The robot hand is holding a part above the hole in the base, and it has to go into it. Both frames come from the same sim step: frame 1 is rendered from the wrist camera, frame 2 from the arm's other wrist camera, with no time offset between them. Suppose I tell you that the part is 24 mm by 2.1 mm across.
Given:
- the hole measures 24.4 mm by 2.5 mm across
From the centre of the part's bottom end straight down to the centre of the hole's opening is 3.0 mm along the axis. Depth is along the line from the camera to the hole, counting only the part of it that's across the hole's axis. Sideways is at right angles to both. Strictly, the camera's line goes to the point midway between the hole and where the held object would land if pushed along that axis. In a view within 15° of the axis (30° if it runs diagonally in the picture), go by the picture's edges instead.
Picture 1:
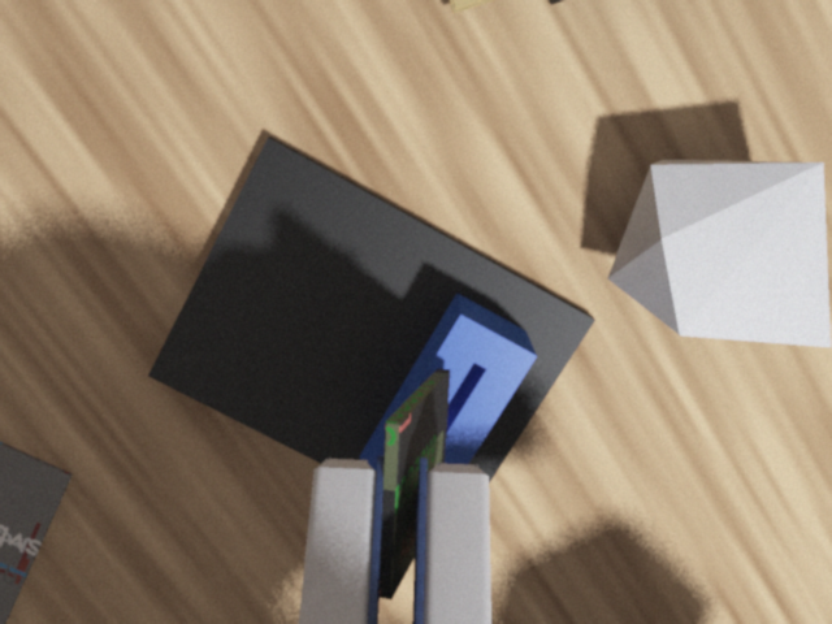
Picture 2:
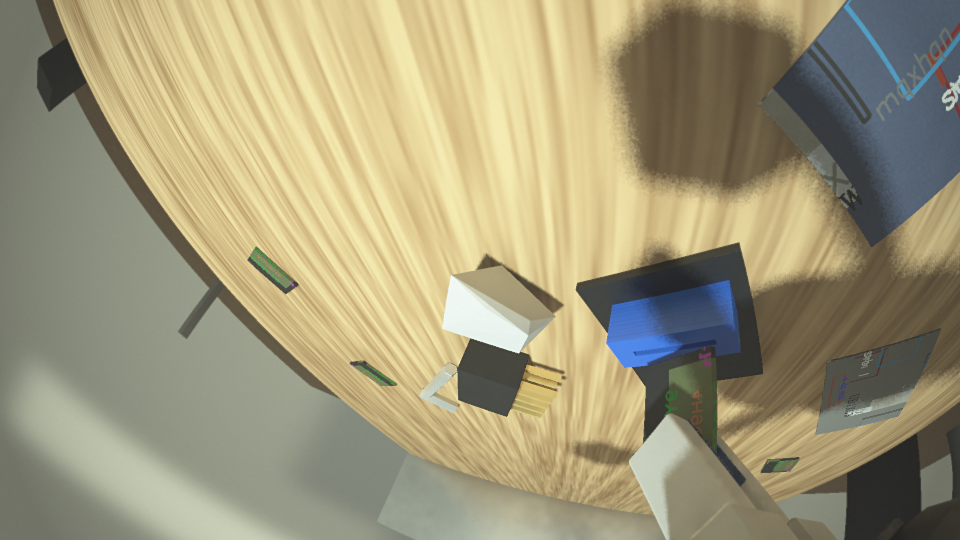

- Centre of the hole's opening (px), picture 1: [443, 425]
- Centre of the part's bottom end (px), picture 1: [440, 439]
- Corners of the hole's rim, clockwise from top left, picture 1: [474, 362], [486, 369], [414, 484], [402, 478]
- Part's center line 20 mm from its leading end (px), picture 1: [410, 480]
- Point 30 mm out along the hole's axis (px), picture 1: [450, 516]
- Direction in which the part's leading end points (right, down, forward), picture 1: [0.24, -0.14, 0.96]
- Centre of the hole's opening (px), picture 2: [674, 348]
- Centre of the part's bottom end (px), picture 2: [678, 357]
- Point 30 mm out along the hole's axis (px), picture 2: [663, 454]
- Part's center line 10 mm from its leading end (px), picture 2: [678, 394]
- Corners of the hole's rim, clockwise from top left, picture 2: [632, 351], [715, 339], [716, 344], [635, 356]
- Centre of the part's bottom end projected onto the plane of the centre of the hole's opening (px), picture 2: [678, 347]
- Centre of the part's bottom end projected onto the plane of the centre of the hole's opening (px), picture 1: [439, 431]
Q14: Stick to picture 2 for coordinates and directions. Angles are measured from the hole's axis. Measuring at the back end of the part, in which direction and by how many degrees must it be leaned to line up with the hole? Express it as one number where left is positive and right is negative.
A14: +5°
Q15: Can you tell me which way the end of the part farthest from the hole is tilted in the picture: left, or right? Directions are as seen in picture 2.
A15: Right
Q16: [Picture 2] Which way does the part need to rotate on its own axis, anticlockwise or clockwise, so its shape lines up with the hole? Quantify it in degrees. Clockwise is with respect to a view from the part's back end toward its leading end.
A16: 27 degrees clockwise
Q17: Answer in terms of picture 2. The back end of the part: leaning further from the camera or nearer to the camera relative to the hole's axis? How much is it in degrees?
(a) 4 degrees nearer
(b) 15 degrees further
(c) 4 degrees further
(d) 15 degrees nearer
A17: b
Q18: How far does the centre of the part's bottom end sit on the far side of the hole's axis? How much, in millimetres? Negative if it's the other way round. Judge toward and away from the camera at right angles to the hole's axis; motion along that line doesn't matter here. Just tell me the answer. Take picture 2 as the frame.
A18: -0.4
